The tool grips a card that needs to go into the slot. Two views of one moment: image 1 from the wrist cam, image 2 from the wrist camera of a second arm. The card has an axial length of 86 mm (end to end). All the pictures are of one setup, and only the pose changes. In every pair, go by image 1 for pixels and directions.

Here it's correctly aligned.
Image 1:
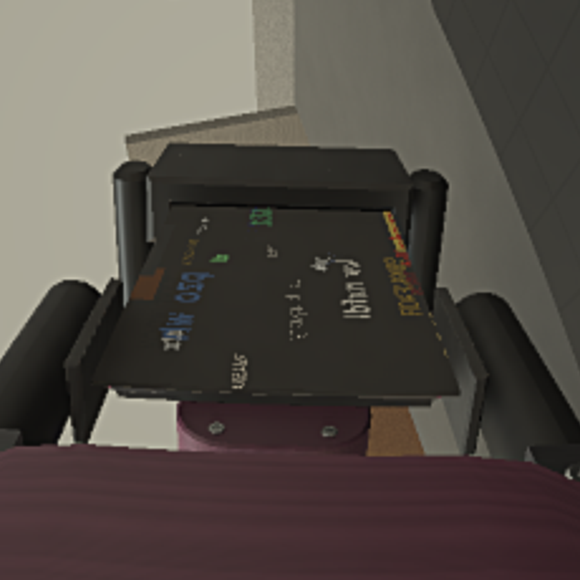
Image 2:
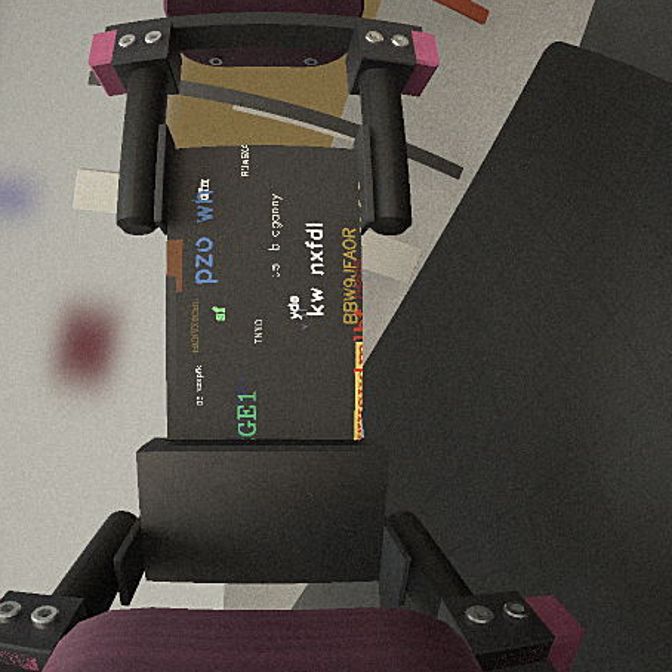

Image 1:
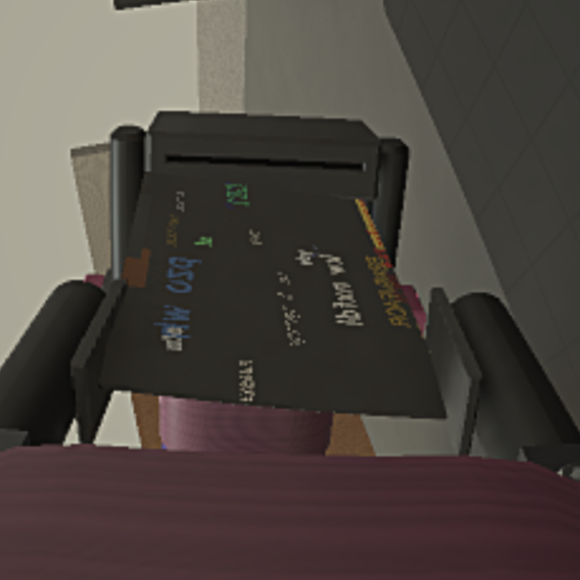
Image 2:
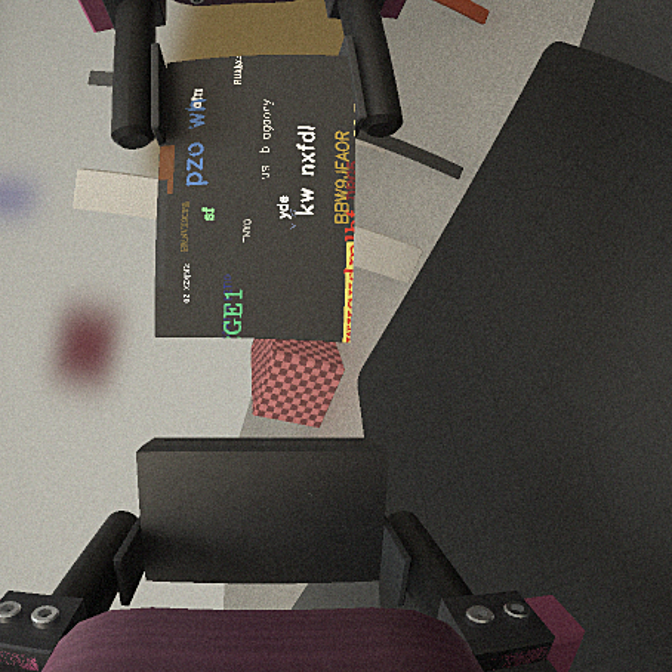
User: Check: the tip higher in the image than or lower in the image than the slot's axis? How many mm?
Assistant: 0.3 mm higher
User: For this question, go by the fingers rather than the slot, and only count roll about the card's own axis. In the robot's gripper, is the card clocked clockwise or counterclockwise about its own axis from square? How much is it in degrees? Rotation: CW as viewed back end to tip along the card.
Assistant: 8.4 degrees clockwise
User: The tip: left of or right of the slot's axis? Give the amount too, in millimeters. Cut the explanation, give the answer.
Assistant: 3.9 mm left
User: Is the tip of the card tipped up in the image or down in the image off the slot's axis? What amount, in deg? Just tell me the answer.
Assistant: 7.2 degrees up
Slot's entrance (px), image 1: [266, 162]
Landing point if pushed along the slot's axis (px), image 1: [252, 162]

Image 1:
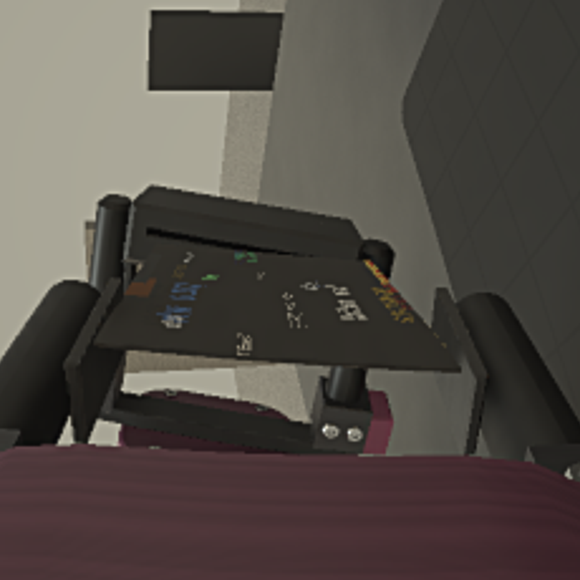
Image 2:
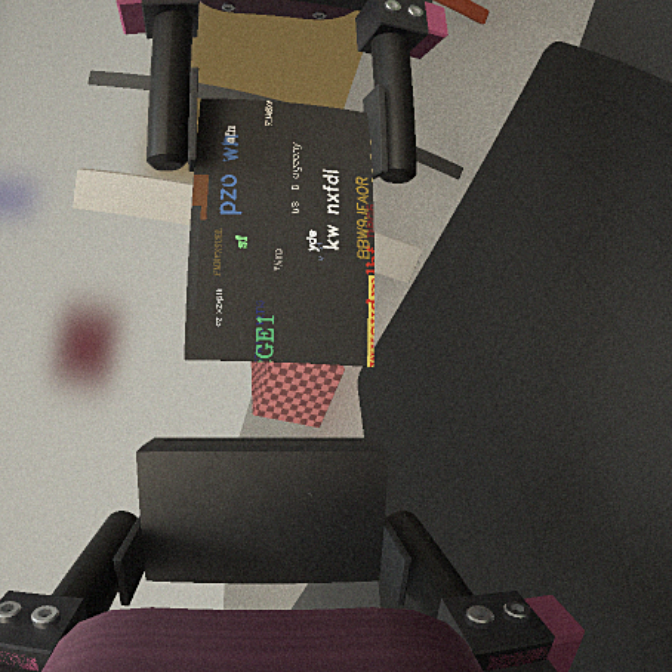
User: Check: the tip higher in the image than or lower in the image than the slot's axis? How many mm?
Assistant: 3.0 mm higher
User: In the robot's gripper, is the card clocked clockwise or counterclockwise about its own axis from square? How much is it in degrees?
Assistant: 3.6 degrees clockwise
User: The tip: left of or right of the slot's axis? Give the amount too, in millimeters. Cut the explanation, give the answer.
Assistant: 5.3 mm right
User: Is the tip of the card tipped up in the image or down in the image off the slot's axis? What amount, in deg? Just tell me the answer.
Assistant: 2.3 degrees down
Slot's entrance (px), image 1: [245, 248]
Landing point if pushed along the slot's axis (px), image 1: [264, 237]

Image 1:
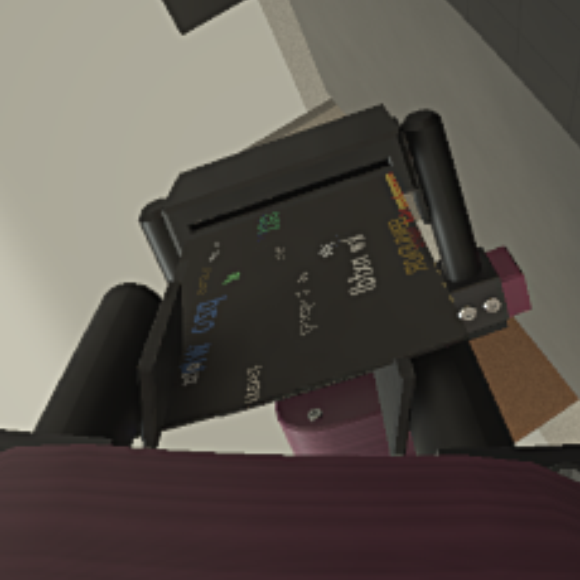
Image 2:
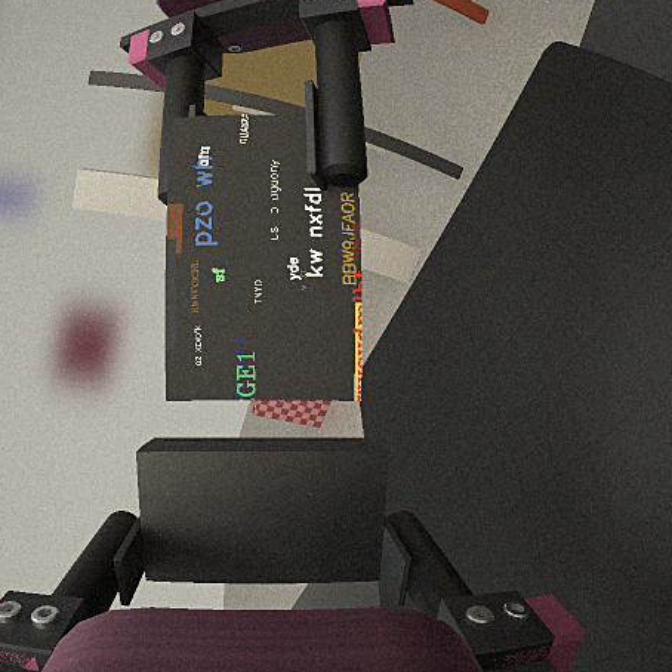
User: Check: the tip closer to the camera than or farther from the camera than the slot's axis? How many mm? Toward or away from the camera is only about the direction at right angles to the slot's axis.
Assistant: 0.1 mm closer
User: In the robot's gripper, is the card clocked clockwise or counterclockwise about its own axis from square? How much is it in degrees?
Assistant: 21.2 degrees counterclockwise
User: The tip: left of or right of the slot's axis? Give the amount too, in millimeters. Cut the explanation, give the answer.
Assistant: 0.2 mm left
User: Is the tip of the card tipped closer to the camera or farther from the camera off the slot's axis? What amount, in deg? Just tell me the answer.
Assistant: 0.4 degrees closer
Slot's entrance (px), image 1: [289, 196]
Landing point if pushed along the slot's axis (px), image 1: [288, 195]

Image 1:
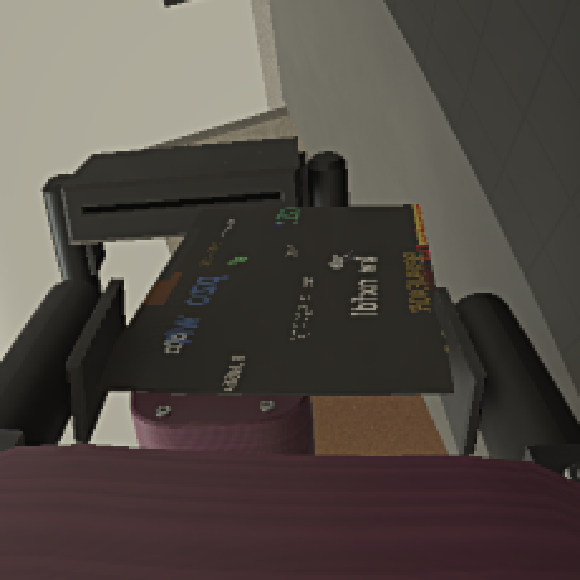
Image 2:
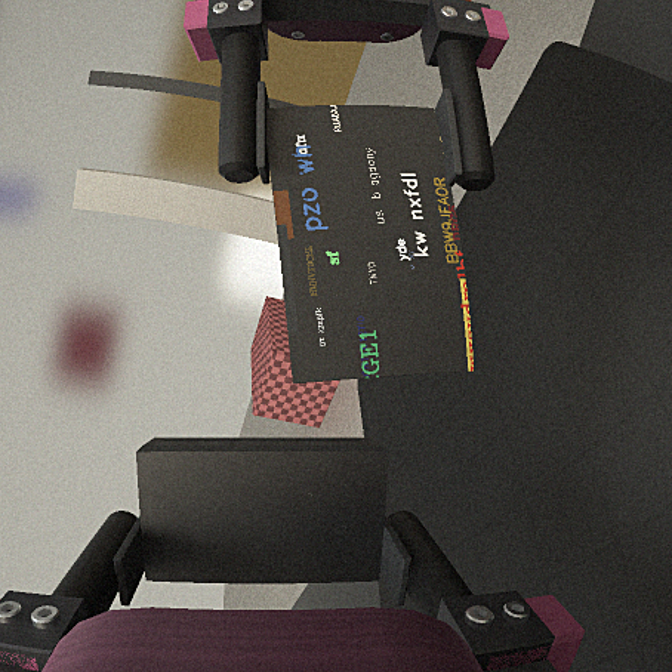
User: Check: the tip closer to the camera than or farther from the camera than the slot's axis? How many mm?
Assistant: 11.1 mm closer
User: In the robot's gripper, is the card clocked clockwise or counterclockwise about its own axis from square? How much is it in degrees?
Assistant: 5.0 degrees counterclockwise
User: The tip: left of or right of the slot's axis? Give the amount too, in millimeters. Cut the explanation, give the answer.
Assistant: 33.0 mm right
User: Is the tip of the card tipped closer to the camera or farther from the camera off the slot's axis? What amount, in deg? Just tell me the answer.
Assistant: 1.6 degrees closer
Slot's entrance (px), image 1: [180, 203]
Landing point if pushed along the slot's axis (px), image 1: [308, 187]
